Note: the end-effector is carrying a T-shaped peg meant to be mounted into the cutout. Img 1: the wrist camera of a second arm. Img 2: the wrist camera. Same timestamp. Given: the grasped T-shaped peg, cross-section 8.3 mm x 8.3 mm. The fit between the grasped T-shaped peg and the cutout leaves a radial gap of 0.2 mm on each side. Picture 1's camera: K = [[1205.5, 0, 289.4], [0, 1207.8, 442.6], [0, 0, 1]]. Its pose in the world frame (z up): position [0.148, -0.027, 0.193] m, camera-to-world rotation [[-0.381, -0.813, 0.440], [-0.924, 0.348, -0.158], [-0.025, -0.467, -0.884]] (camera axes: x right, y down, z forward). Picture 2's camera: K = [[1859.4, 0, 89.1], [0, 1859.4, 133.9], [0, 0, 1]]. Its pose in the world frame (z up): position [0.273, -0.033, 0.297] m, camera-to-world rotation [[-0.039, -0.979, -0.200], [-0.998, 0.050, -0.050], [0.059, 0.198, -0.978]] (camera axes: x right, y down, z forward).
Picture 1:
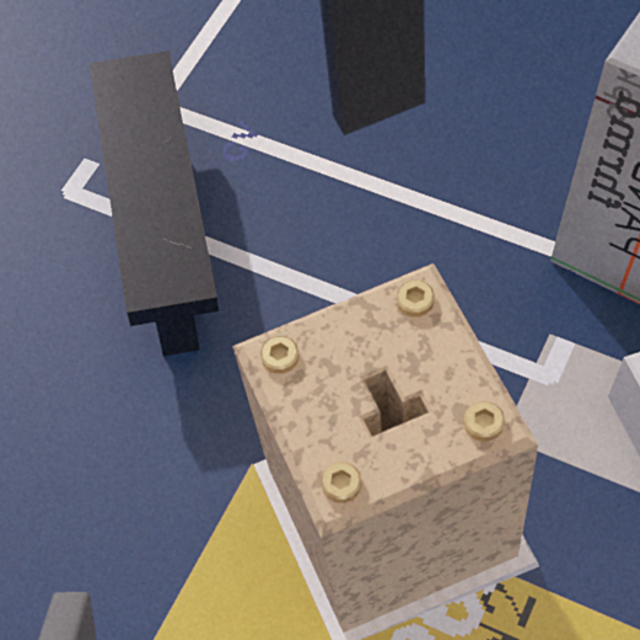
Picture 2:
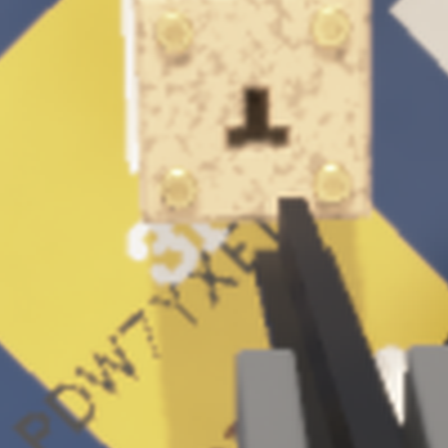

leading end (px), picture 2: [292, 234]
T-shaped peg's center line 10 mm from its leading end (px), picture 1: [360, 7]
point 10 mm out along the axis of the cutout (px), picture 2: [261, 134]
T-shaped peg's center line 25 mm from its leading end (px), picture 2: [312, 300]
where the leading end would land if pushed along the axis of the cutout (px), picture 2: [257, 120]
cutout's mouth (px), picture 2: [256, 119]
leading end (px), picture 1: [366, 89]
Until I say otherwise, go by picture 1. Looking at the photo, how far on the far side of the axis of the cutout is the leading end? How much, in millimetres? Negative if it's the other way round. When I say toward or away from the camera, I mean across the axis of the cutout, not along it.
-0.1
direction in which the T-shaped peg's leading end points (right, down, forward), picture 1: [0.11, 0.44, 0.89]
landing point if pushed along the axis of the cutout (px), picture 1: [388, 398]
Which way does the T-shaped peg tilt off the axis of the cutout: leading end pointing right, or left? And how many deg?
0°
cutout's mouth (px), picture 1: [387, 398]
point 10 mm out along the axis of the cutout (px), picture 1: [384, 362]
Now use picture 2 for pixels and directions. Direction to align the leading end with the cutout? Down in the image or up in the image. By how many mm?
0.1 mm up
